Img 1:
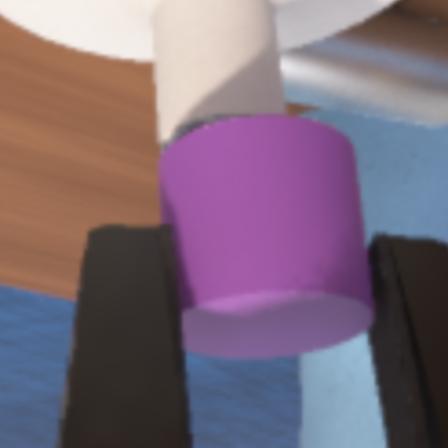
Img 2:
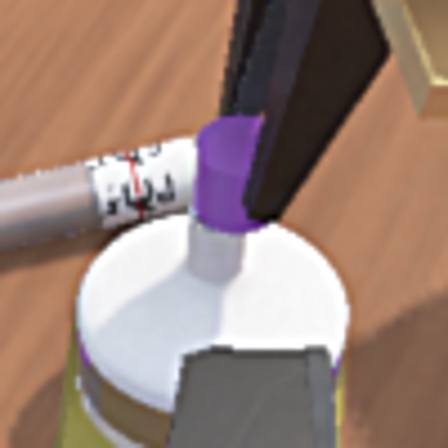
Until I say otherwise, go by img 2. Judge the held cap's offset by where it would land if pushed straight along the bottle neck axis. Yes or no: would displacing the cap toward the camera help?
No

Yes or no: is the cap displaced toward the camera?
Yes

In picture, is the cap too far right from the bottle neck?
Yes

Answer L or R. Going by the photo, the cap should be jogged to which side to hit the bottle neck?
L
